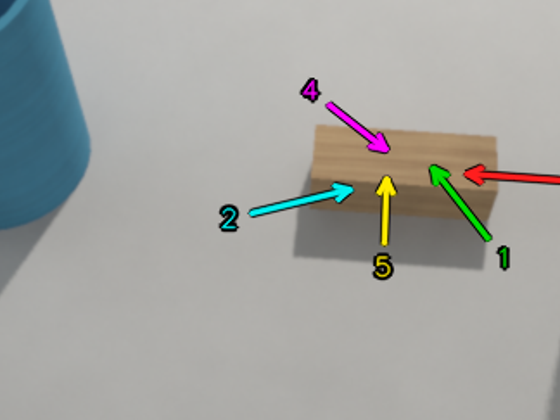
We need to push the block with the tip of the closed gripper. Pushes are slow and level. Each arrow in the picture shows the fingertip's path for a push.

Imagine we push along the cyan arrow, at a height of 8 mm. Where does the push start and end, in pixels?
From (251, 213) to (349, 189)

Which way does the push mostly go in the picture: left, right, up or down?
right

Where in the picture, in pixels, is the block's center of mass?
(402, 173)

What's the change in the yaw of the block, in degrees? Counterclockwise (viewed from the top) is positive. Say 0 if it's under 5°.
0
